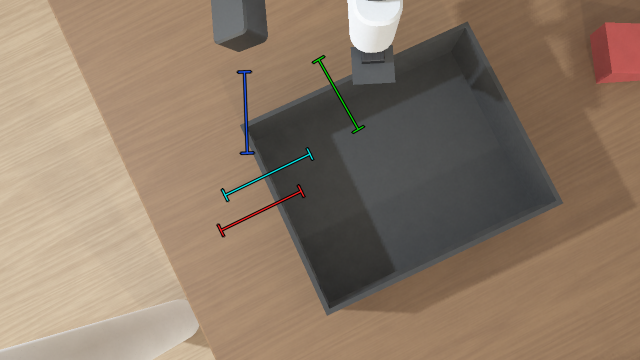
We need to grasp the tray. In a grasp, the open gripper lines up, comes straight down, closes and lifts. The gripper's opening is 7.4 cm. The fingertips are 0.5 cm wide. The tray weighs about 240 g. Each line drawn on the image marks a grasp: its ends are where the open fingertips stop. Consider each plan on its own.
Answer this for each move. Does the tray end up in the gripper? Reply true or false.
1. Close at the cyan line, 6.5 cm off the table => false
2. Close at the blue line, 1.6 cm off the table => false
